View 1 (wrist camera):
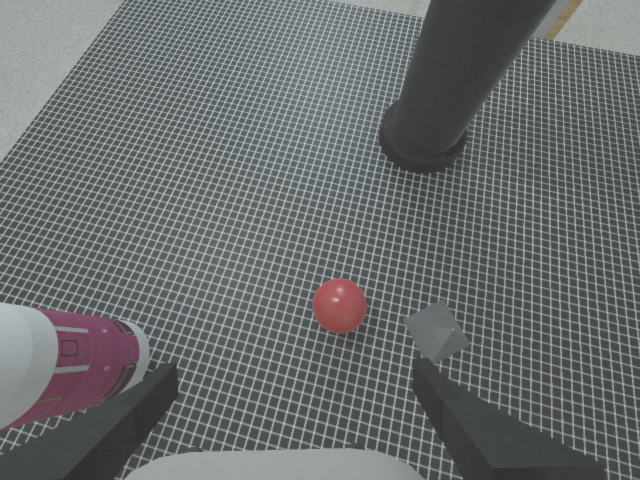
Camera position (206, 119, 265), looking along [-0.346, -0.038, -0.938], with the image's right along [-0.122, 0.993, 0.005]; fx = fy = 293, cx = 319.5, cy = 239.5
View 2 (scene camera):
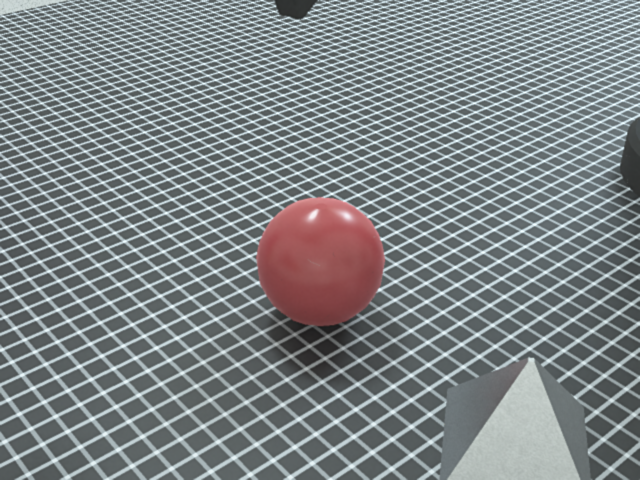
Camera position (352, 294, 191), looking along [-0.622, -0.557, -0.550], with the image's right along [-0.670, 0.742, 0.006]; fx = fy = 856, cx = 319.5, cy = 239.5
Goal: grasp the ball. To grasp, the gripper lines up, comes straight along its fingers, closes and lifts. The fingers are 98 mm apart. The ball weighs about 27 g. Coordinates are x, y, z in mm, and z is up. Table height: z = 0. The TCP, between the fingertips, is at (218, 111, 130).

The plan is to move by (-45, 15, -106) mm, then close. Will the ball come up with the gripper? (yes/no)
yes

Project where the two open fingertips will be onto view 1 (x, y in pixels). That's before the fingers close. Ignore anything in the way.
(271, 308) and (392, 306)
